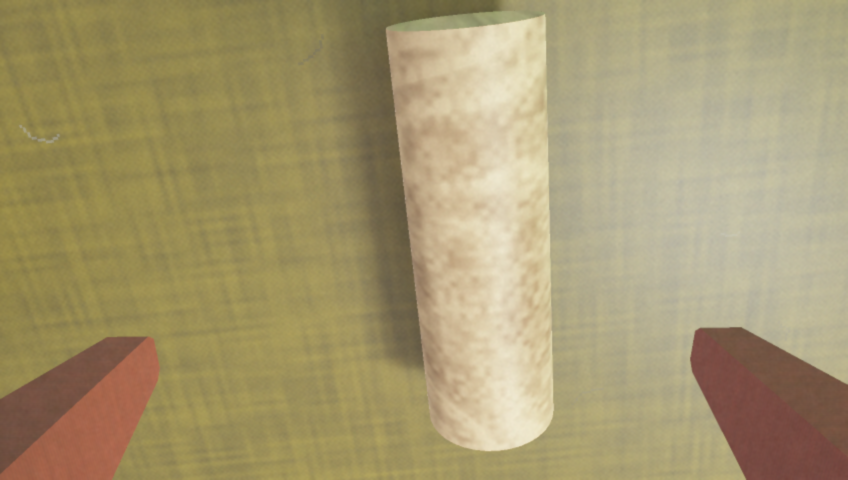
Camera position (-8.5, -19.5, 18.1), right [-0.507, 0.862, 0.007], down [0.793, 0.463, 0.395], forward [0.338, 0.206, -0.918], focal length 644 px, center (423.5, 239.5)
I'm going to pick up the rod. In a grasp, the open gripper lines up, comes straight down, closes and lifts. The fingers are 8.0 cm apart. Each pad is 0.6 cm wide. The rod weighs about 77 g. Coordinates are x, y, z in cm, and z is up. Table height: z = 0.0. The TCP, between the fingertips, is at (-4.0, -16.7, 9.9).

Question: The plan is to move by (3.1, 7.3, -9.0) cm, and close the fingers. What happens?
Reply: A finger hits the rod on the way in.

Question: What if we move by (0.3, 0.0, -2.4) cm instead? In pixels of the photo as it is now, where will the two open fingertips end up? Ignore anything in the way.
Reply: (199, 293) and (629, 286)

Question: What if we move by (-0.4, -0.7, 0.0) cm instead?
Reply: (123, 311) and (675, 302)

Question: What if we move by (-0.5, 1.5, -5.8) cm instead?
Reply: (317, 225) and (659, 220)

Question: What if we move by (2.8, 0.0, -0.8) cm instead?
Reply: (114, 446) and (571, 438)
